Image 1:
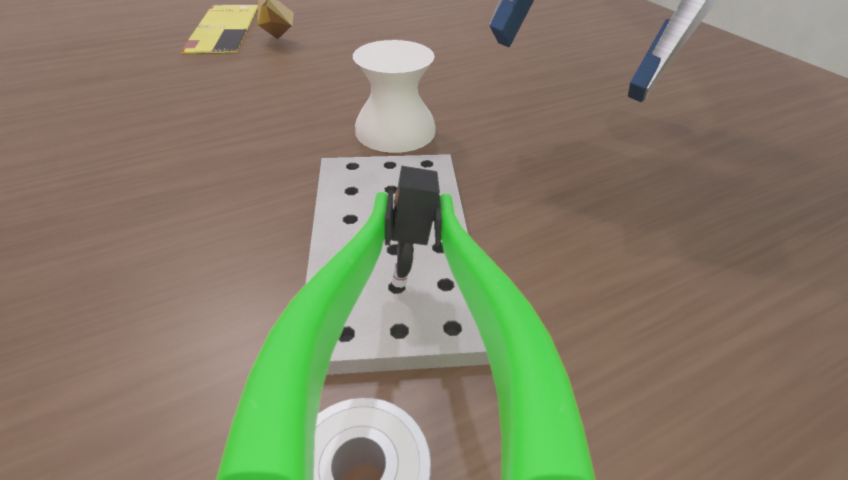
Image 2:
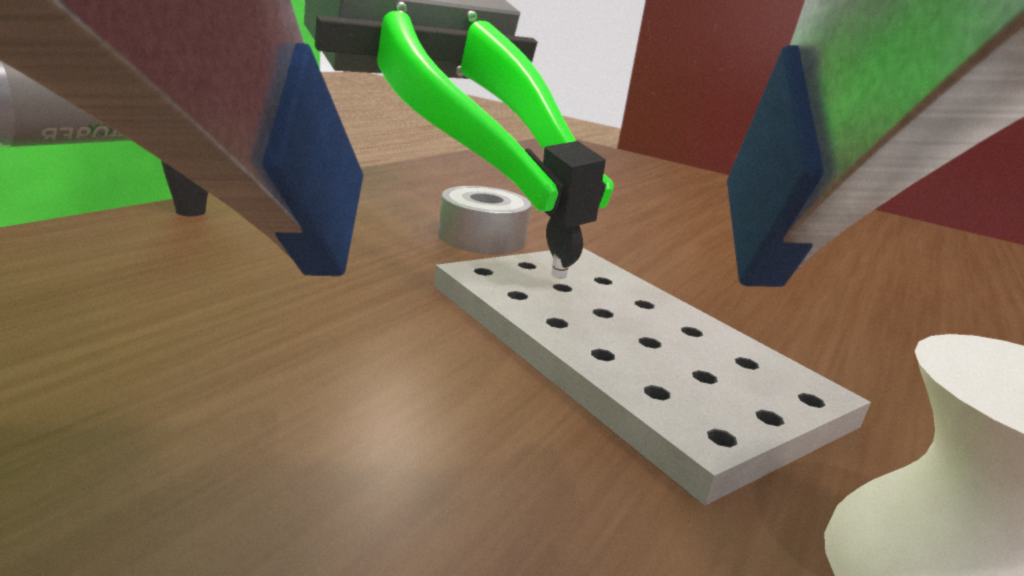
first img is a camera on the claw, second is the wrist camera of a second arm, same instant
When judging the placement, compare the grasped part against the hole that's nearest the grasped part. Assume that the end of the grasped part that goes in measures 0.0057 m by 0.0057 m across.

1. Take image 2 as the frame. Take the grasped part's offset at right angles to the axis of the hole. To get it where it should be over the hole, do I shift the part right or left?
right
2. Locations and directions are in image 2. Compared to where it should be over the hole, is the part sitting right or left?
left
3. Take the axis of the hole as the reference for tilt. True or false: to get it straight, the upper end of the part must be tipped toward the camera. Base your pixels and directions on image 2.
False
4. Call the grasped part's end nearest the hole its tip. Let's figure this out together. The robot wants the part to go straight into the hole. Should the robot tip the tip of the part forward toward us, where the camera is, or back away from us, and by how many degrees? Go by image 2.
Forward toward us, 13 degrees.
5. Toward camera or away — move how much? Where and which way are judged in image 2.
0.8 mm toward the camera.
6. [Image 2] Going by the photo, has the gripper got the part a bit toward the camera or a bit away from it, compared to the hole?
A bit away from the camera, 0.8 mm.
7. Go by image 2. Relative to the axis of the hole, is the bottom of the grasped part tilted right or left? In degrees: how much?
2 degrees right
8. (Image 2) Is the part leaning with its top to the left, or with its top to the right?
Top to the left
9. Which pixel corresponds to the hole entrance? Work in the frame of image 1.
[396, 287]
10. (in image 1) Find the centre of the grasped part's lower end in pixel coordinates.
[398, 282]
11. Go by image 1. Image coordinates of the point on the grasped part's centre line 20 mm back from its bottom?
[407, 242]
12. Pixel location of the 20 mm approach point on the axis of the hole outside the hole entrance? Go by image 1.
[395, 252]
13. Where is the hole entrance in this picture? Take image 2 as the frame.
[562, 287]
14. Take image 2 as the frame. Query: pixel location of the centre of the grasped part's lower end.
[559, 274]
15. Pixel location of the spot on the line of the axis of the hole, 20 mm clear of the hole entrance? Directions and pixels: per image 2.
[571, 236]
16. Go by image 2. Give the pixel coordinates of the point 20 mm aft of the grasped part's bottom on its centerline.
[565, 227]
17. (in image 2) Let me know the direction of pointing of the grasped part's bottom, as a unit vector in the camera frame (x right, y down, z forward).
[-0.06, 0.81, 0.59]
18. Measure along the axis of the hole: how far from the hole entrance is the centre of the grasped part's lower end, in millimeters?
4.7 mm
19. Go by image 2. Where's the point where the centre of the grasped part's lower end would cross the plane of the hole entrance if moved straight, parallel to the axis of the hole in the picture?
[557, 286]
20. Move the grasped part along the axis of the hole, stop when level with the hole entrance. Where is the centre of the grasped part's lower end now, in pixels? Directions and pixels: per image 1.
[399, 290]
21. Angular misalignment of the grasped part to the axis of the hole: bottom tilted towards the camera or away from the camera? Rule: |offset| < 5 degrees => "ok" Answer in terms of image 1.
towards
